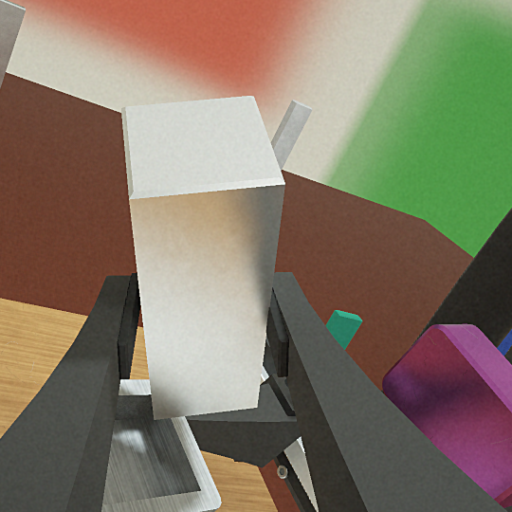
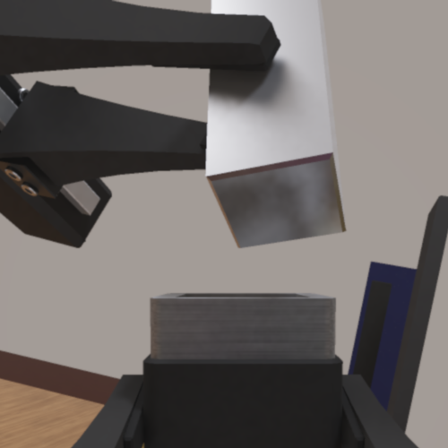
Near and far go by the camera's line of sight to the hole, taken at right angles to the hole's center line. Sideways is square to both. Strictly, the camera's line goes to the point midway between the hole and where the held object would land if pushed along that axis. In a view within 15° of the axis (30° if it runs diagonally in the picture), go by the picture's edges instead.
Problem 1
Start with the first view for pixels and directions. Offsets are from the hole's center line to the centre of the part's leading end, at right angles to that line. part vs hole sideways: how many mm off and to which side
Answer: 1.3 mm, right

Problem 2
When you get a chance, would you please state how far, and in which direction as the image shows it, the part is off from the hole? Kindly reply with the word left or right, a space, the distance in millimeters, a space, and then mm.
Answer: right 1.3 mm

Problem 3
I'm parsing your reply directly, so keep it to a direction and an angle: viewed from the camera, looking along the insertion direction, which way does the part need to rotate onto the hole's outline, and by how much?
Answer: counterclockwise 15°

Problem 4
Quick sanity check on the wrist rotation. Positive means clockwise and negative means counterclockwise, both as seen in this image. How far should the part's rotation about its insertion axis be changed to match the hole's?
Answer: -15°

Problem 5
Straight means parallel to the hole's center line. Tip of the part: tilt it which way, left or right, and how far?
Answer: 19° to the left

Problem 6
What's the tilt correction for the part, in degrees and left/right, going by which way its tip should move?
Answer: 19° left

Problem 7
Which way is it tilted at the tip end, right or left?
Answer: right

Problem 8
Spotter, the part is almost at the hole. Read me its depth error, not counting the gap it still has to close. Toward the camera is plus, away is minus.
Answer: -14.0 mm

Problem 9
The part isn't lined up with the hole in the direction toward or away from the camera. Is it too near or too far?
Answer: Too far

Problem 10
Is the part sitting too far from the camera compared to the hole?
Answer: Yes

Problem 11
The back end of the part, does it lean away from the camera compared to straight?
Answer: No

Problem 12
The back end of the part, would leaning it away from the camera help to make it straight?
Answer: Yes

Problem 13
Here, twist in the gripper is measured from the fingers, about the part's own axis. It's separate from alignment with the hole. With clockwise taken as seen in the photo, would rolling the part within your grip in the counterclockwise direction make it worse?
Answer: Yes

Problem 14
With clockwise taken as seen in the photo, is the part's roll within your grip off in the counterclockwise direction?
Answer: Yes
